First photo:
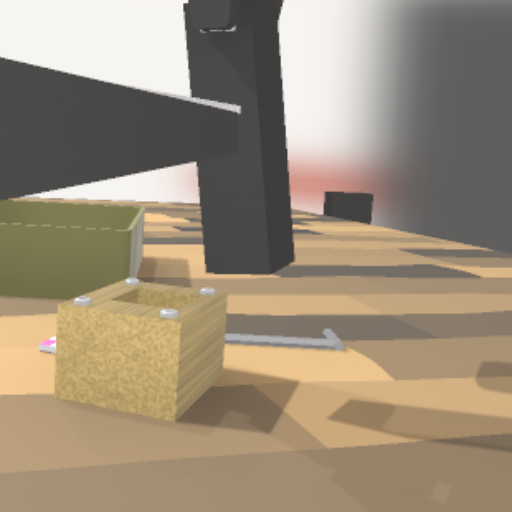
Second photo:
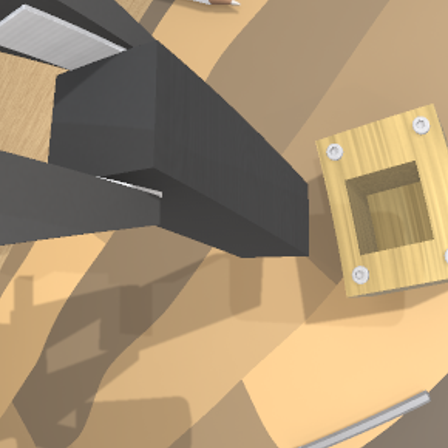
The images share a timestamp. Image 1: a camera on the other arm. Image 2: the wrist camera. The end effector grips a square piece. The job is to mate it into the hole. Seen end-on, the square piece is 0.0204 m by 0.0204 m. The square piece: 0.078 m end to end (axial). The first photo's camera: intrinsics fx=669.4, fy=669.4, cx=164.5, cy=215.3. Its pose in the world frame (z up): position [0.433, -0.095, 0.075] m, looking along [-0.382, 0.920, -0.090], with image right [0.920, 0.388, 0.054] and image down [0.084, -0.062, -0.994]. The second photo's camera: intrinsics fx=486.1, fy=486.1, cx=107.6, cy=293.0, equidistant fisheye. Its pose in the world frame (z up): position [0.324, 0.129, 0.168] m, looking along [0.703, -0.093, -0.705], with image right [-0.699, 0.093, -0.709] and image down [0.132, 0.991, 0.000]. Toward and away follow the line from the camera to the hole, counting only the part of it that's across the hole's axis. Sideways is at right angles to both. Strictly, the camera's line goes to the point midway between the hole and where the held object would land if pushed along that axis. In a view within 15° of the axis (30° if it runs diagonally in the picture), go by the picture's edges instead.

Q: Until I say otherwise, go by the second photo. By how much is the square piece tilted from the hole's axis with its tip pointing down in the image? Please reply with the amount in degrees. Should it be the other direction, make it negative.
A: 7
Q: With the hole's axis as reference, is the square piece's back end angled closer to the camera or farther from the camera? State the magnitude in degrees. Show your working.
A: Tip at (274, 221)
50 mm back along its center line: (190, 167)
If it were straight, that would be at (166, 192)
The difference has a component of 13.2 px closer to the camera
At about 3.94 px/mm, that's 13.2 / 3.94 = 3.4 mm
Its back end leans asin(3.4 / 50) = 4° that way, so its tip points farther from the camera
Answer: 4° closer
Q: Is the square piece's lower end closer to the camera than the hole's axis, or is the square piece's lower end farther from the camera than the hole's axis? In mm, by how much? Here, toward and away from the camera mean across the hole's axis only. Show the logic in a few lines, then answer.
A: The second photo: tip at (274, 221), hole at (388, 208)
The first photo: tip at (251, 267), hole at (156, 297)
Let g be the gap along the axis, d the offset away from the second photo's camera, and s the offset downward in the second photo
s ≈ 16.7 mm
In the second photo it looks 24.3 mm out along the axis: 0.26 g + 0.94 d - 0.21 s = 24.3
In the first photo it looks 10.7 mm out along the axis: 0.98 g - 0.18 d + 0.12 s = 10.7
Solving: g = 13.6 mm, d = 25.8 mm
Answer: 25.8 mm farther
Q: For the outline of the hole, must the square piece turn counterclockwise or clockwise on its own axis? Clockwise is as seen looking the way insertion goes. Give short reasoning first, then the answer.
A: Across its tip, its midline runs from (274, 187) to (274, 257)
Matched to the hole, that would run from (269, 188) to (280, 256)
So it's rolled about 9° clockwise
Answer: counterclockwise
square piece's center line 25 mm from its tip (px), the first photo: (244, 185)
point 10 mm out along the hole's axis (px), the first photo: (158, 267)
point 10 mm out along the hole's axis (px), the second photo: (380, 202)
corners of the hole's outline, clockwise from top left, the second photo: (344, 180), (415, 160), (434, 239), (360, 255)
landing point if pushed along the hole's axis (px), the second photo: (293, 227)
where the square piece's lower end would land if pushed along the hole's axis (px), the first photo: (248, 311)
